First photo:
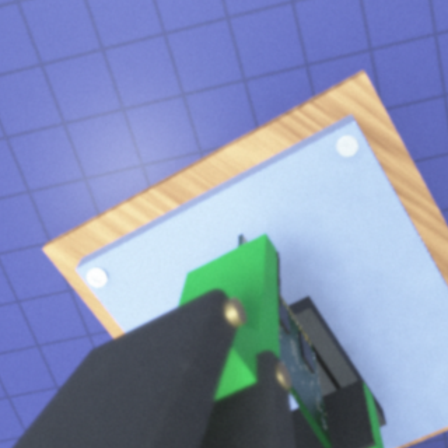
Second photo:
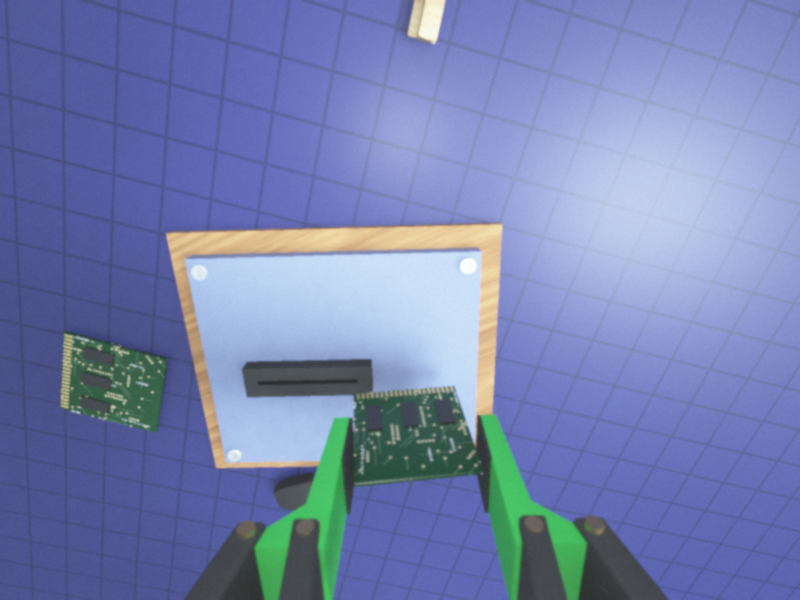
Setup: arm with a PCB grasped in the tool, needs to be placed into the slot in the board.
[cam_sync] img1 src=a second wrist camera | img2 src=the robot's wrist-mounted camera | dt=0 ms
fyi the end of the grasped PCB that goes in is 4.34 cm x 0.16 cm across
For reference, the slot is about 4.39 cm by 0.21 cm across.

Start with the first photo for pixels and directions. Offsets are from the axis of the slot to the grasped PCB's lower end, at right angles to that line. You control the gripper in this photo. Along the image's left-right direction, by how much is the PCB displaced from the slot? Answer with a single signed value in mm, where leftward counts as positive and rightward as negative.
+15.6 mm
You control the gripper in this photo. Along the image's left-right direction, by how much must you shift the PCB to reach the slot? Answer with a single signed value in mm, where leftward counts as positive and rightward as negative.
-15.6 mm
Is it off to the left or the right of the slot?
left
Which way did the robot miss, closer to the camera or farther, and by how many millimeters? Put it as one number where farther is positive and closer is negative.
-39.5 mm
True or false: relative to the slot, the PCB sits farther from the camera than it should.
False
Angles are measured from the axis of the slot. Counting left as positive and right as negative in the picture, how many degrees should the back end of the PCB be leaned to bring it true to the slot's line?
3°
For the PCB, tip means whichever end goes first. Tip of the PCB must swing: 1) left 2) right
2
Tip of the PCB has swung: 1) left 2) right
1
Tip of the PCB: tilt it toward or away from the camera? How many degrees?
Toward, 8°
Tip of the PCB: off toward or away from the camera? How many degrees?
Away, 8°
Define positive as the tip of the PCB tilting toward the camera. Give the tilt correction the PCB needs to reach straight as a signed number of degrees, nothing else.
8
